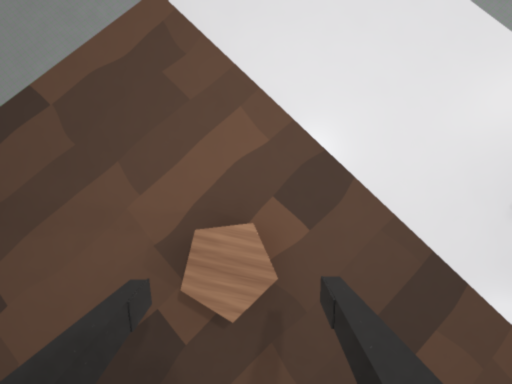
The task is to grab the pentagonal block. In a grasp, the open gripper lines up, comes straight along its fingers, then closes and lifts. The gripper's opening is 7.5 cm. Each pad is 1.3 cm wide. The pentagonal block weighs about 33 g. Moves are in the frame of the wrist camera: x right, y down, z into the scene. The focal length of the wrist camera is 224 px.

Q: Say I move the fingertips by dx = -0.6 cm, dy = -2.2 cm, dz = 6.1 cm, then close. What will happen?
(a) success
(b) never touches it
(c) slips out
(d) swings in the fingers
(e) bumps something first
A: a

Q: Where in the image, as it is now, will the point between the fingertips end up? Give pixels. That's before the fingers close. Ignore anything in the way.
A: (235, 221)

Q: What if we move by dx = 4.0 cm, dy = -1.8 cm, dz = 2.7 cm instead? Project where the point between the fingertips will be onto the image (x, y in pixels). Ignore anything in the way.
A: (311, 236)

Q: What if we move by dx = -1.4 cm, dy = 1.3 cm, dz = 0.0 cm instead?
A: (204, 318)
